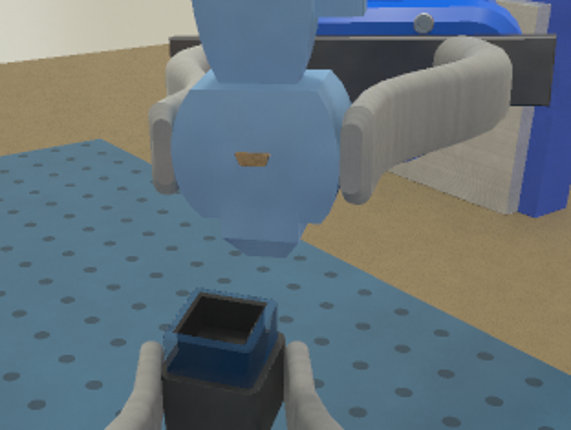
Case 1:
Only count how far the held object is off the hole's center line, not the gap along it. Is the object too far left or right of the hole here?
right

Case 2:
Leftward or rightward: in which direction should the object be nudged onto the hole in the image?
Leftward

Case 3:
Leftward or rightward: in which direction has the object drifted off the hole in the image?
Rightward

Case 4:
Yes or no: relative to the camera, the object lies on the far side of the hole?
No

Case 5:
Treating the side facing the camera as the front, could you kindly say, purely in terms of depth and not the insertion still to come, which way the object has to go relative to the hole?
Toward the back

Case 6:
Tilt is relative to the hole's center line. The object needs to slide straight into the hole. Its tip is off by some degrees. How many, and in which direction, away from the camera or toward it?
3 degrees, toward the camera.

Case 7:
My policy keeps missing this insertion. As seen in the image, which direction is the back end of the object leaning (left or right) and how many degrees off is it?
Left, 2 degrees

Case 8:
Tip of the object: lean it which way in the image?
Left

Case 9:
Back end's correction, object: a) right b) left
a
